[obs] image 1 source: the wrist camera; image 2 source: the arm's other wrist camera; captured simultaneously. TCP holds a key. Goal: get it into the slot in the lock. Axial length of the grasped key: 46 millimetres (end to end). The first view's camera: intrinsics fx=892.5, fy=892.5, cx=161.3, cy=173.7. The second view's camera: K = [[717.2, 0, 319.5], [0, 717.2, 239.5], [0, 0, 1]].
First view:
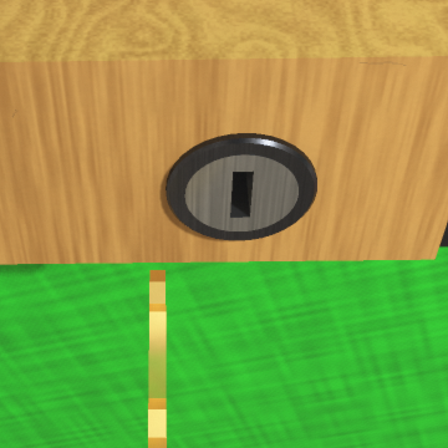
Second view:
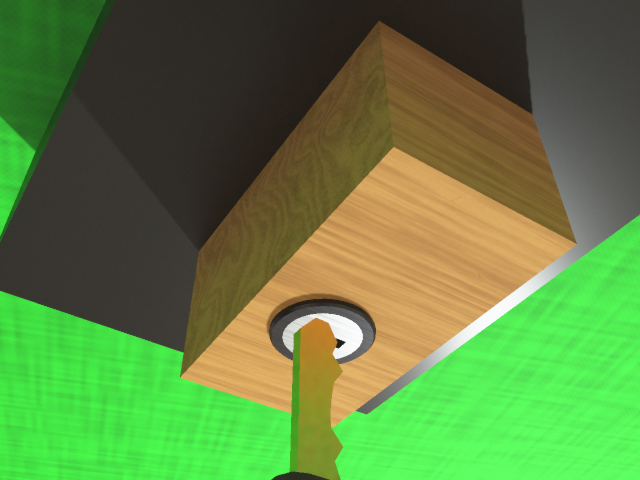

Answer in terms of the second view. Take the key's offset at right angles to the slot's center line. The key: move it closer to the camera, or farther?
Farther

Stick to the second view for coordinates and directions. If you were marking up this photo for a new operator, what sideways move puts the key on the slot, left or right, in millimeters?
Right, 0.6 mm

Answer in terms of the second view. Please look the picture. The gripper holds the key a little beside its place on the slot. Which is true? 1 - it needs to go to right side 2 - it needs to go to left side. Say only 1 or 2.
1

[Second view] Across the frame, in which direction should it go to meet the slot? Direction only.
right
